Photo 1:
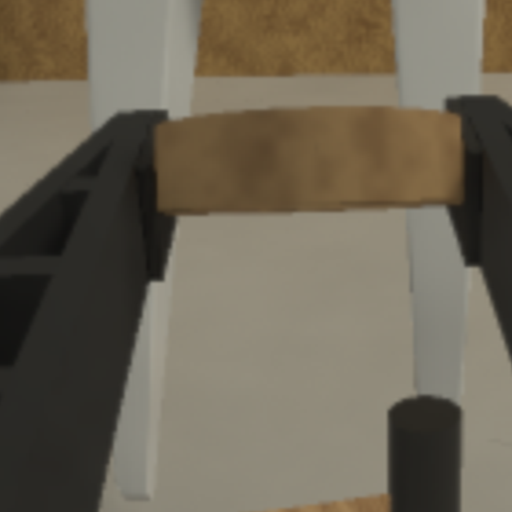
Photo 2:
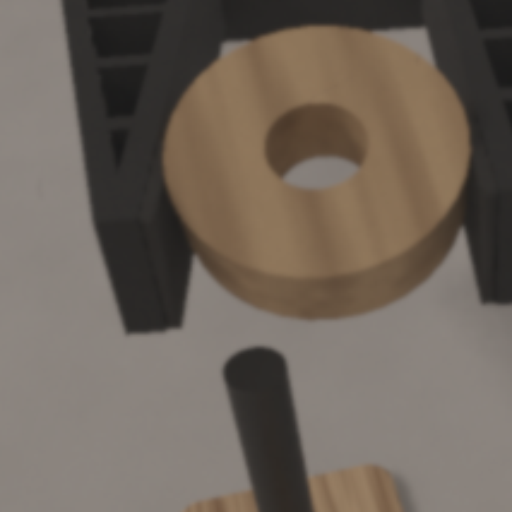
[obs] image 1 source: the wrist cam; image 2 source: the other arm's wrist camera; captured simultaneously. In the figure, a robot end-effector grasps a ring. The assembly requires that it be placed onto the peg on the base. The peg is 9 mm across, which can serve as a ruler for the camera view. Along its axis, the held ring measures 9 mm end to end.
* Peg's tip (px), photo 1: x=425, y=413

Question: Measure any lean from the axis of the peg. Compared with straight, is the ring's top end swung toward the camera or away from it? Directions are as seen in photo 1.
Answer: The top end is swung away from the camera.

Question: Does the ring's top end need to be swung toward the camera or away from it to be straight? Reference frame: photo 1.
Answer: The top end needs to be swung toward the camera.
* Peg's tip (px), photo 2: x=254, y=368
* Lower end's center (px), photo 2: x=324, y=196
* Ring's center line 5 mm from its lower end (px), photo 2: x=320, y=169
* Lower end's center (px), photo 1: x=310, y=209
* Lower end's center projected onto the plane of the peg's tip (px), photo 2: x=344, y=359
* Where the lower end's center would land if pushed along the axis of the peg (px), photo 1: x=320, y=420
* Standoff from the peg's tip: 26 mm
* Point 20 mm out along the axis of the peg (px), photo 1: x=424, y=257
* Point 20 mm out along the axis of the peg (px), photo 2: x=228, y=250
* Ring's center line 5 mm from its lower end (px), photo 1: x=309, y=163

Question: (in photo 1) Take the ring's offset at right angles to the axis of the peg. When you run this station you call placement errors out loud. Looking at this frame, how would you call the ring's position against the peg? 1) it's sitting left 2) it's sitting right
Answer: 1

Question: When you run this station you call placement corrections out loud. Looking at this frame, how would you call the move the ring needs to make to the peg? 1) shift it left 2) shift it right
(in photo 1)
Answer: 2

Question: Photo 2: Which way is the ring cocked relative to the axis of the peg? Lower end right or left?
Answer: Right

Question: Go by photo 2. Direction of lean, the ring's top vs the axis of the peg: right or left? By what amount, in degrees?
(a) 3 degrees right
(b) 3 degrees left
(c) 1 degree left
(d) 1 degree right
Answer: b
